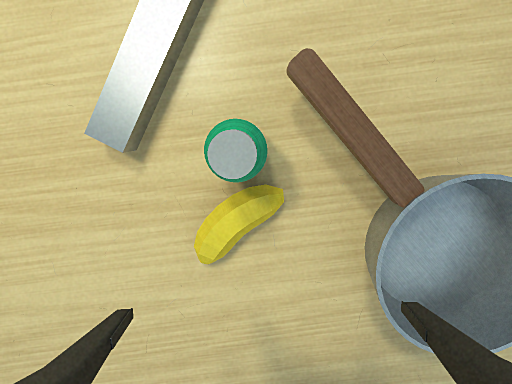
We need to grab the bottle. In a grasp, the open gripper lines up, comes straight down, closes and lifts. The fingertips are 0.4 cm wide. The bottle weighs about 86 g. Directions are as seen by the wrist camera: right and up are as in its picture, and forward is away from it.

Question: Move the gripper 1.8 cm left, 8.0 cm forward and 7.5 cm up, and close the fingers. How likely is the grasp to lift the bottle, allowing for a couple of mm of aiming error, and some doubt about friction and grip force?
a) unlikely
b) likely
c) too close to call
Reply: c
